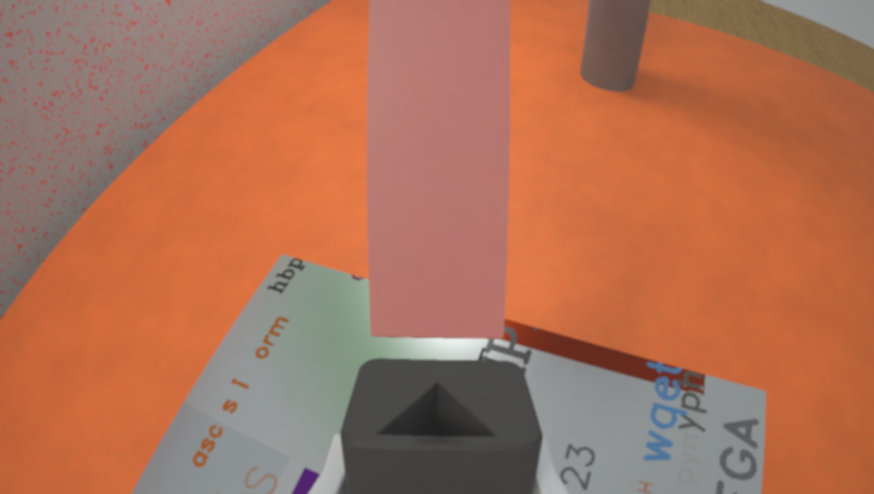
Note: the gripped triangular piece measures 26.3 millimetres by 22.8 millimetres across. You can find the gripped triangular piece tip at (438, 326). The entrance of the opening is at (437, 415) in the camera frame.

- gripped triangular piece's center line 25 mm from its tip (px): (438, 208)
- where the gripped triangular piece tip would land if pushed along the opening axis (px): (436, 422)
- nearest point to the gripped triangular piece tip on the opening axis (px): (439, 321)
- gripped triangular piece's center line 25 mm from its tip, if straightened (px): (440, 210)
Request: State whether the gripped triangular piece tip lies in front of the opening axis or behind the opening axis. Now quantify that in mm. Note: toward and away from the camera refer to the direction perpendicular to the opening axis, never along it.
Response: 2.8 mm in front
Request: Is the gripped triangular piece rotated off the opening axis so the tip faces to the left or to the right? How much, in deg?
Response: 0.9° right
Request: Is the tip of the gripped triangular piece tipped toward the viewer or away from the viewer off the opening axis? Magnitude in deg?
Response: 6.0° toward
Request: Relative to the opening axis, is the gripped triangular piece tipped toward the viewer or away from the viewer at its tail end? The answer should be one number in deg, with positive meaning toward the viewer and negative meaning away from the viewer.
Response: -6.0
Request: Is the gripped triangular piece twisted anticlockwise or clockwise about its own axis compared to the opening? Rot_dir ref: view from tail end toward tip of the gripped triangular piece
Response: clockwise
